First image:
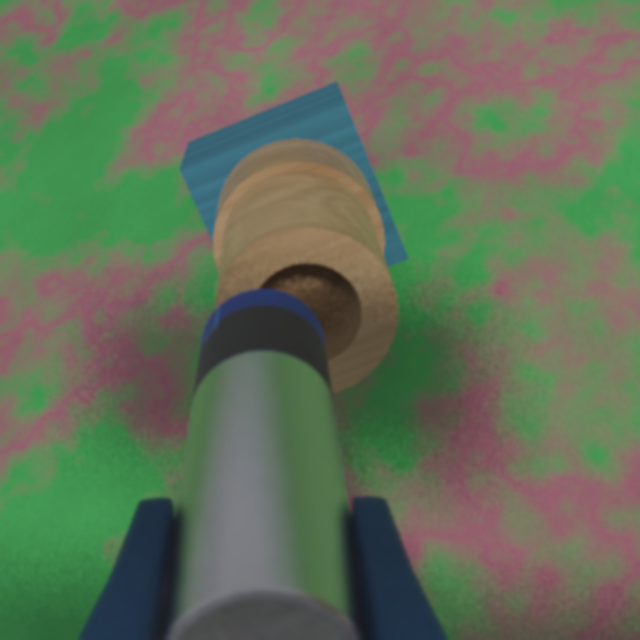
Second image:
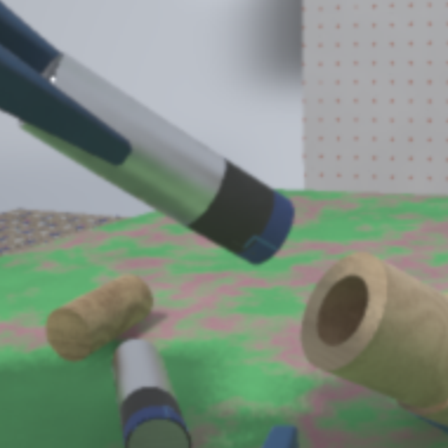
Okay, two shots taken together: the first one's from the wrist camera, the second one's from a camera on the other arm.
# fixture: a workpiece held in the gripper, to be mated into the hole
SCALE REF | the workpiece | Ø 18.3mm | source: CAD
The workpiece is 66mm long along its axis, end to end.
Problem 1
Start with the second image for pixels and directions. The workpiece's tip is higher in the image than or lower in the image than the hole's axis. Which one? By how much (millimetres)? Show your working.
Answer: Tip at (270, 231), hole at (341, 310)
Gap along the axis ≈ 25.9 mm
Pushed straight in, it lands at (348, 273)
Its miss has a component of 35.8 px up in the image
Scale that way ≈ 3.86 px/mm
Offset = 35.8 / 3.86 = 9.3 mm
Final answer: higher, 9.3 mm
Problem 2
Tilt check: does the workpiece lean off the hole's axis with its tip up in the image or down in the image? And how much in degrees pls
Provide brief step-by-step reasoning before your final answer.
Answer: Tip at (270, 231)
30 mm back along its center line: (170, 171)
If it were straight, that would be at (167, 174)
The difference has a component of 4.1 px up in the image
At about 4.47 px/mm, that's 4.1 / 4.47 = 0.9 mm
Its back end leans asin(0.9 / 30) = 2° that way, so its tip points down in the image
Final answer: down, 2°
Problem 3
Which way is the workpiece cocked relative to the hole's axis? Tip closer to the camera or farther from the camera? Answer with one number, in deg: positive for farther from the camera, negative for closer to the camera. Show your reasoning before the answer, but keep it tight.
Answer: If it were straight, the workpiece would be seen about 62° from end-on
It's seen about 62° from end-on
Its back end leans 62 - 62 = 0°
Final answer: 0
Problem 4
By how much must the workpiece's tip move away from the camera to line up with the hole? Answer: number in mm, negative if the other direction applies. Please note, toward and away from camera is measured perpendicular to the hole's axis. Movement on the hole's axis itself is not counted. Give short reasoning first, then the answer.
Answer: The second image: tip at (270, 231), hole at (341, 310)
The first image: tip at (263, 345), hole at (306, 314)
Let g be the gap along the axis, d the offset away from the second image's camera, and s the offset downward in the second image
s ≈ -9.3 mm
In the second image it looks 23.7 mm out along the axis: 0.81 g + 0.58 d + 0.02 s = 23.7
In the first image it looks -6.8 mm across the axis (right is positive): -0.97 d + 0.24 s = -6.8
Solving: g = 26.1 mm, d = 4.7 mm
Final answer: -4.7
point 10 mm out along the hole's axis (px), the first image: (309, 340)
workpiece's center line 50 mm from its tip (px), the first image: (262, 566)
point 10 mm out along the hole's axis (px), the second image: (312, 295)
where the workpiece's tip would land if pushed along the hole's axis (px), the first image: (263, 277)
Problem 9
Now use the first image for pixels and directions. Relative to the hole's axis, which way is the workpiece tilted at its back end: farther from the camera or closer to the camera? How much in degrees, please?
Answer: closer, 2°
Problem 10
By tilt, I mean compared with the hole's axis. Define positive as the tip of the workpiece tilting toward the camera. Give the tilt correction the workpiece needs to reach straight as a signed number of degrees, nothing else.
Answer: 2
